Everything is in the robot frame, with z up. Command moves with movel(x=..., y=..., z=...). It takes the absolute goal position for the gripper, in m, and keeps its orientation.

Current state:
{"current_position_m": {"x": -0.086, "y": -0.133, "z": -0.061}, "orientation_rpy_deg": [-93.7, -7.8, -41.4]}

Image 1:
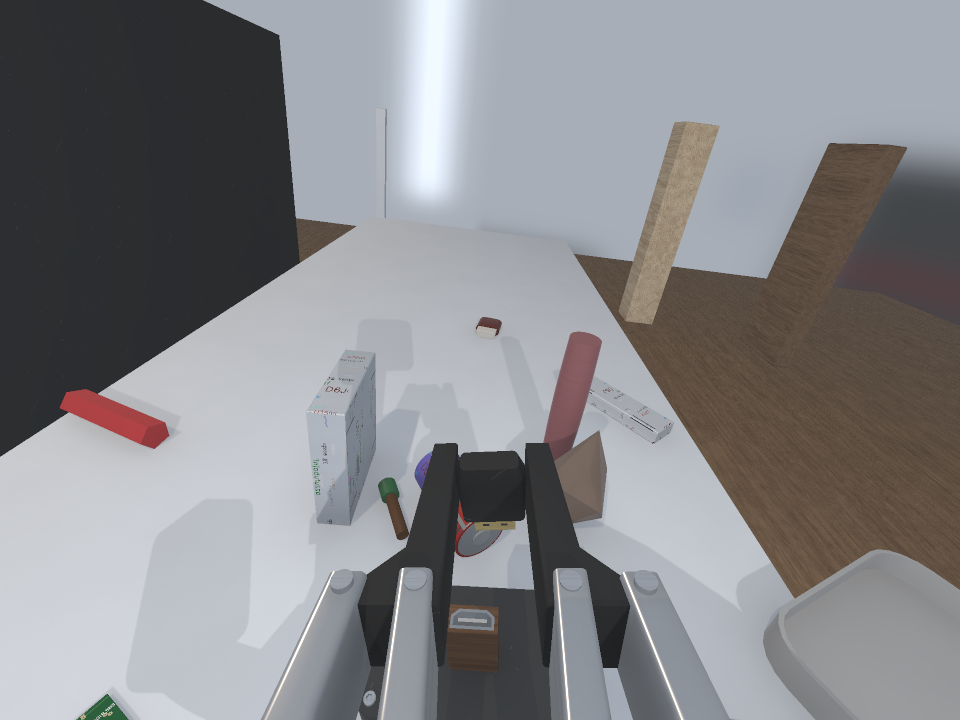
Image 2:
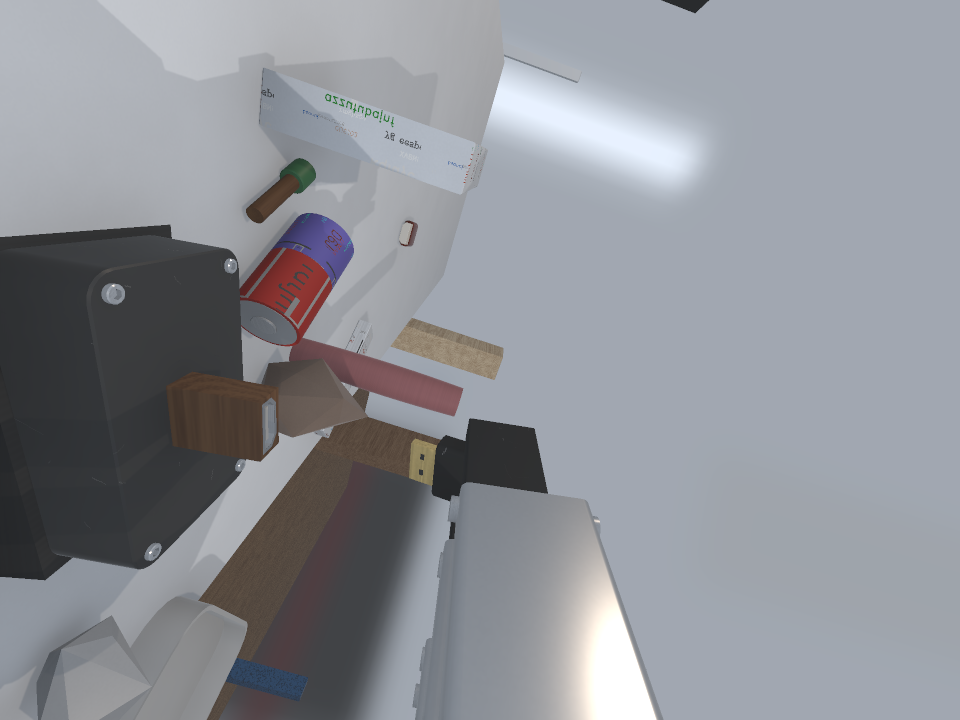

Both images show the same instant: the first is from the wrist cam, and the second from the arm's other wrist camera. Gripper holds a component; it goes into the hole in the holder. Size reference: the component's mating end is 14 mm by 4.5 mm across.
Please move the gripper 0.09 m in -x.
movel(x=-0.176, y=-0.133, z=-0.061)
